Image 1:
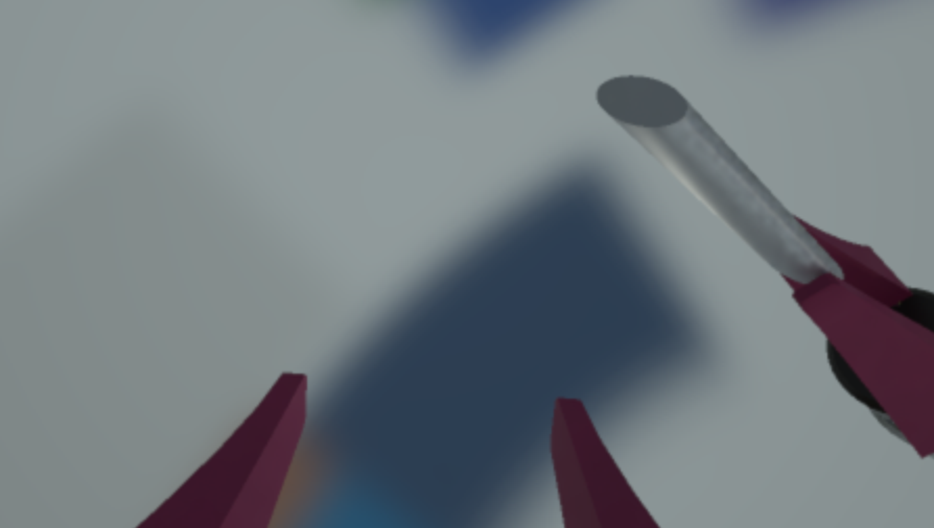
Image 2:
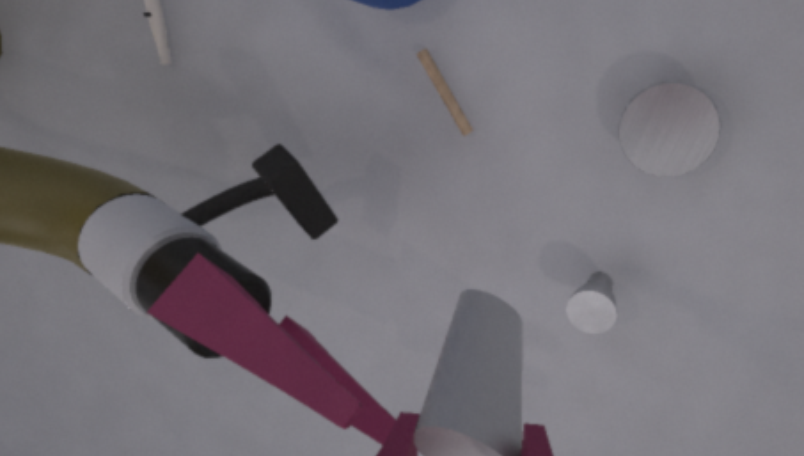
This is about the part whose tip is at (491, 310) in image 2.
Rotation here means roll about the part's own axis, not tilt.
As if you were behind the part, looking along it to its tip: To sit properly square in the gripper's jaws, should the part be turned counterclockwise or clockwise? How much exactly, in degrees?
Counterclockwise, 25 degrees

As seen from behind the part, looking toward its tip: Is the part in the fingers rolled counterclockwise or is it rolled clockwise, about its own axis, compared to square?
Clockwise
